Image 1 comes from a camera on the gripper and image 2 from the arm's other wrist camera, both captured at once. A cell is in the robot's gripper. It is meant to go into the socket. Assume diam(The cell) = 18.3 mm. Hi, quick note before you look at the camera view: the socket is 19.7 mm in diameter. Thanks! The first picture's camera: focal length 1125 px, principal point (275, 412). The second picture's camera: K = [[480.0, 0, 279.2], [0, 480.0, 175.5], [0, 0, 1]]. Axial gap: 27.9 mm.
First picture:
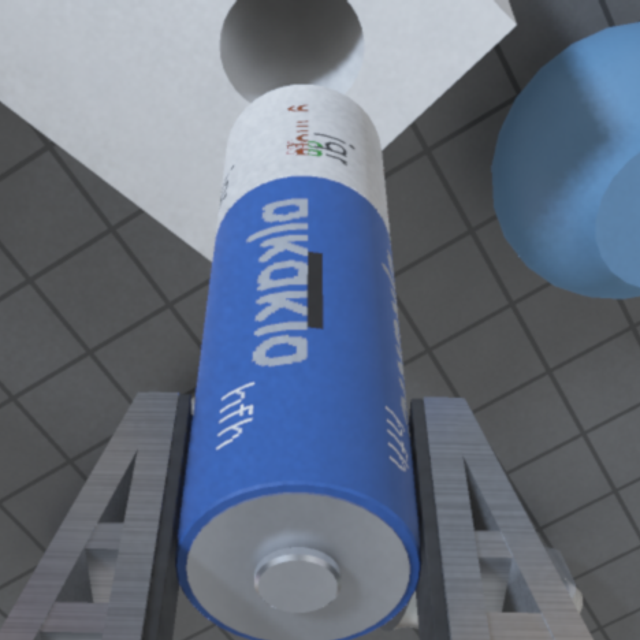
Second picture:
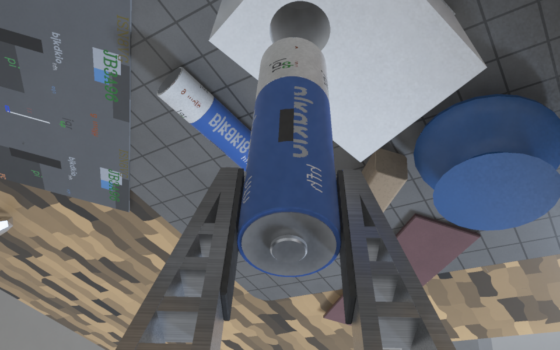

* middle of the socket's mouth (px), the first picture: (291, 48)
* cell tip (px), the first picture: (303, 156)
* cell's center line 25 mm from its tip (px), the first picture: (302, 274)
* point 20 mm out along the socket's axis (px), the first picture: (288, 114)
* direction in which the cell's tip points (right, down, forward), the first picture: [0.03, -0.65, 0.76]
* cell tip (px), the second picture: (293, 67)
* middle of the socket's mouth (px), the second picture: (299, 31)
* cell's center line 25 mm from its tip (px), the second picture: (291, 118)
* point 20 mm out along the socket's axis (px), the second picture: (300, 59)
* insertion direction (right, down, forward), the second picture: [0.03, -0.65, 0.76]
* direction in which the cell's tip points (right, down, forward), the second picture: [0.03, -0.65, 0.76]
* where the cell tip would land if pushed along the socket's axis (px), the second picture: (293, 26)
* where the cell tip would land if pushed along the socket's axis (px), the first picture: (305, 59)

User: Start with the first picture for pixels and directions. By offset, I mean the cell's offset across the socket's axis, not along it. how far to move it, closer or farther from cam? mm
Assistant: closer, 1.5 mm

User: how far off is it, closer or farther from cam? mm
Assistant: farther, 1.5 mm

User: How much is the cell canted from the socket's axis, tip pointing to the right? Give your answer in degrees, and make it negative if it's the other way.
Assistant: -0.2

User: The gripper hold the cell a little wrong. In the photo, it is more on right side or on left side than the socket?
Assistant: Right side

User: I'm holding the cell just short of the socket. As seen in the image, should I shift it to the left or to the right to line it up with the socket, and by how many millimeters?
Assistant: To the left, 2.0 mm

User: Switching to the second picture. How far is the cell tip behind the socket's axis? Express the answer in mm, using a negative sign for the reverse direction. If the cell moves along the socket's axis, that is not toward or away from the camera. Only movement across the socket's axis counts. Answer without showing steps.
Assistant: -1.6
